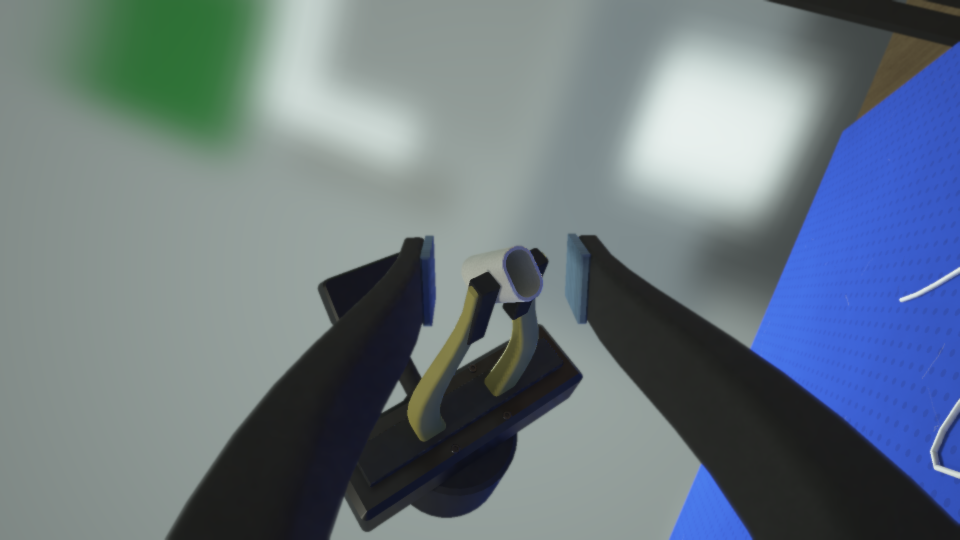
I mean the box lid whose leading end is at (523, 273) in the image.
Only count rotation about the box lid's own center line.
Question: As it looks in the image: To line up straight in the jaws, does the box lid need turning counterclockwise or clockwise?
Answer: clockwise
